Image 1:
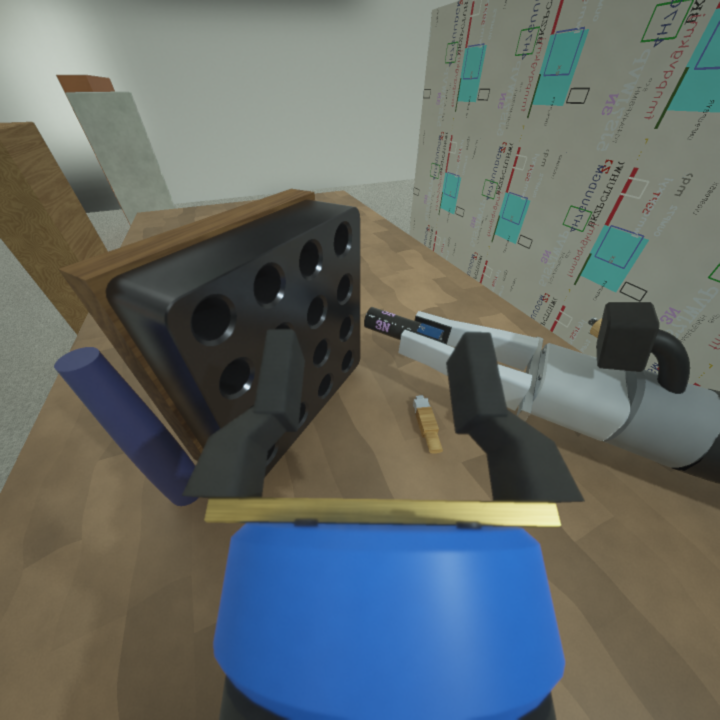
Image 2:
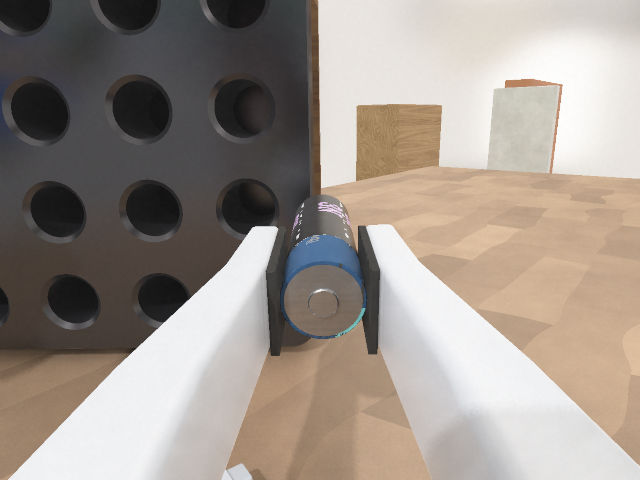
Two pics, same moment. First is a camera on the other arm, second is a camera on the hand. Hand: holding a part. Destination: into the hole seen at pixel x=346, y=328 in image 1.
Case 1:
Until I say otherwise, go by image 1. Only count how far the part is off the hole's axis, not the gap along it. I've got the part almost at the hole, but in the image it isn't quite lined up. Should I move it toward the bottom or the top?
bottom
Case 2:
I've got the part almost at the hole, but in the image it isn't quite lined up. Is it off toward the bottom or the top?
top
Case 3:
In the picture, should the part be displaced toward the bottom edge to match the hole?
Yes
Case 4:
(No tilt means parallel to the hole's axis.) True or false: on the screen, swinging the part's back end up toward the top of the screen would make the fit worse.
False
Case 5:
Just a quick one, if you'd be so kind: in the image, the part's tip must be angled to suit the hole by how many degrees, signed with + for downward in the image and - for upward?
+2°
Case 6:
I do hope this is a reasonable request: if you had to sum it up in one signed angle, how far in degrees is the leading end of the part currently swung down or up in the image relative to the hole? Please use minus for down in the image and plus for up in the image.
+2°
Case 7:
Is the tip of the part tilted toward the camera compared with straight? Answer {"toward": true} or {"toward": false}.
{"toward": true}
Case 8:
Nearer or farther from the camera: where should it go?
nearer
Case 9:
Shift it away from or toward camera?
Toward
